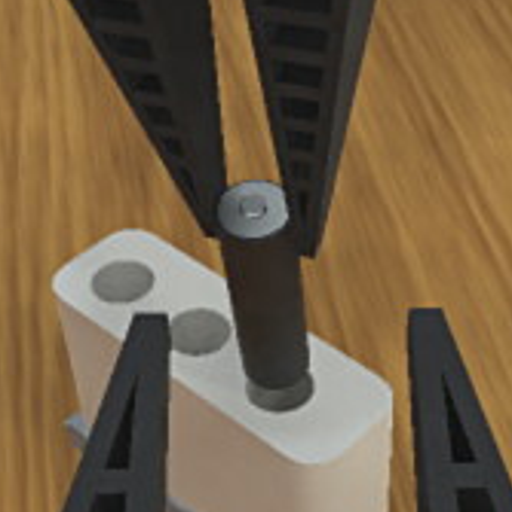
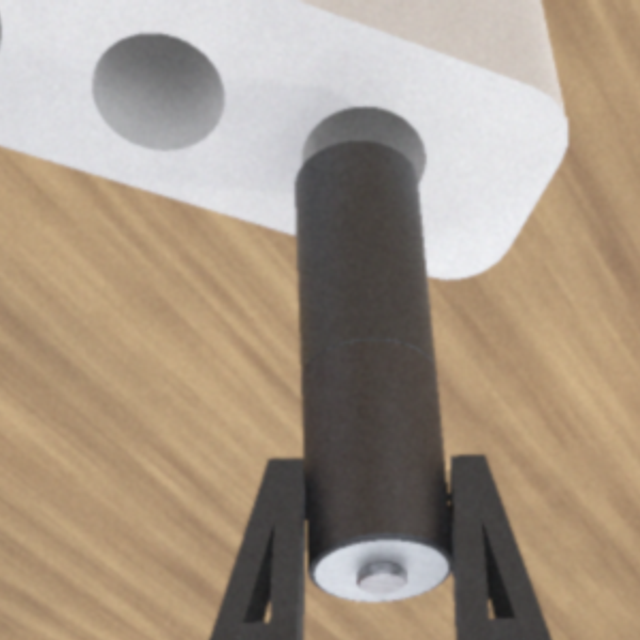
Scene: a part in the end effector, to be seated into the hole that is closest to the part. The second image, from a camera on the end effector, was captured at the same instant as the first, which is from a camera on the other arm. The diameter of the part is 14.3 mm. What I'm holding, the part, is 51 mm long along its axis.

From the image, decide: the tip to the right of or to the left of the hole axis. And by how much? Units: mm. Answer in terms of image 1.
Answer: Left, 0.5 mm

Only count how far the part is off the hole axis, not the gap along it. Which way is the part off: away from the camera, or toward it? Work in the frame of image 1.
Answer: away

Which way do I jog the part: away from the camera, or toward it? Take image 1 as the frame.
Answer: toward

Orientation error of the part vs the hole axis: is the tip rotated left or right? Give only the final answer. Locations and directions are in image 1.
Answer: Right

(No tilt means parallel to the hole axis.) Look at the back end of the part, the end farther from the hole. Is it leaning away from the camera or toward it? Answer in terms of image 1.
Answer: Toward it

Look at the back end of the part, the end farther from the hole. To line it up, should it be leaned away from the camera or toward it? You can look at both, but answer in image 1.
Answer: Away
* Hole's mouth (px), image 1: (279, 386)
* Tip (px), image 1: (276, 362)
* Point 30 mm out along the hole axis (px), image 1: (274, 283)
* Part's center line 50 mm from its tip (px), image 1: (253, 208)
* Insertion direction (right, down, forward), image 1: [0.03, 0.67, 0.74]
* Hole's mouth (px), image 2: (363, 161)
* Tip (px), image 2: (356, 184)
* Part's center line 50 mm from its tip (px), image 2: (381, 572)
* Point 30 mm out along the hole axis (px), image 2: (371, 333)
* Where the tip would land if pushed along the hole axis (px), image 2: (355, 153)
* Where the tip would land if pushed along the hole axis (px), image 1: (277, 381)
